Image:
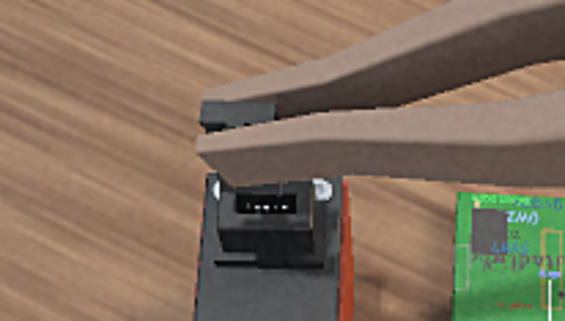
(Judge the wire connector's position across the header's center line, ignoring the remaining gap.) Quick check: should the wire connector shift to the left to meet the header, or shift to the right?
It should shift to the right.
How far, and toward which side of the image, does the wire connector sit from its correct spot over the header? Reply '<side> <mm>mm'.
left 2.0mm
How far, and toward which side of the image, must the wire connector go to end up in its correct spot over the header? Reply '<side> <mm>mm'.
right 2.0mm
